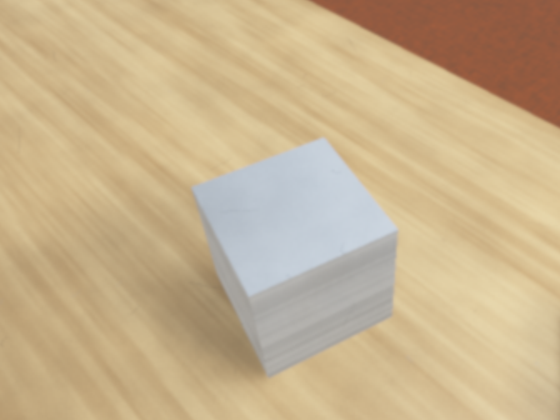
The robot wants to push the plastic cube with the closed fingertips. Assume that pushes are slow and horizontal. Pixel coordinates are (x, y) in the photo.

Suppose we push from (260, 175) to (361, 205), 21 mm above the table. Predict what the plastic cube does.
It slides, and turns clockwise by about 35° (seen from above).
